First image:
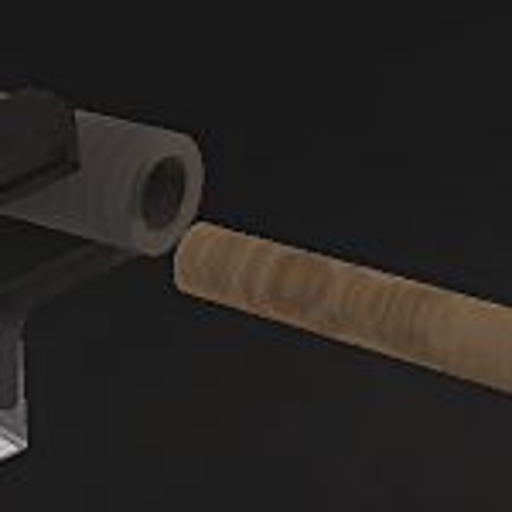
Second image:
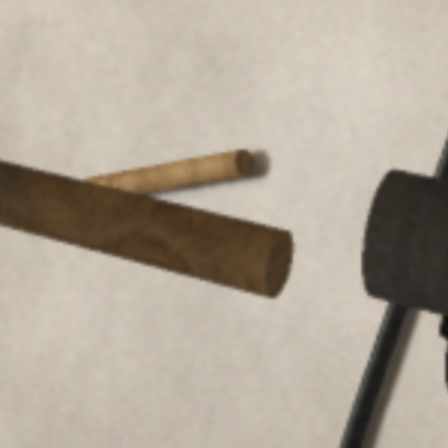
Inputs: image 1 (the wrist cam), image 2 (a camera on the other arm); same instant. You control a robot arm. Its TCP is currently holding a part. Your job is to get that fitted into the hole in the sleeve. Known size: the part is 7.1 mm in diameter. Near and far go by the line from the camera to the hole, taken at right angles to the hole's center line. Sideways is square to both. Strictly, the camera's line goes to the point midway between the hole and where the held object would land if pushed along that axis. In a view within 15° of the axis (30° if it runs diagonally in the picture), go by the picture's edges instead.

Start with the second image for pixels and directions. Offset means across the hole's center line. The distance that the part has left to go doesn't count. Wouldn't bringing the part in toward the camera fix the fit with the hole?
No
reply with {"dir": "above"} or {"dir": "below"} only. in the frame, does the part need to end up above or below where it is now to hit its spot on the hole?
{"dir": "above"}
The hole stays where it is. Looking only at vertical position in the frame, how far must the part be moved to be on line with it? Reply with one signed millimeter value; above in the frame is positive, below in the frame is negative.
+5.7 mm
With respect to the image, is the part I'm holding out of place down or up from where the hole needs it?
down
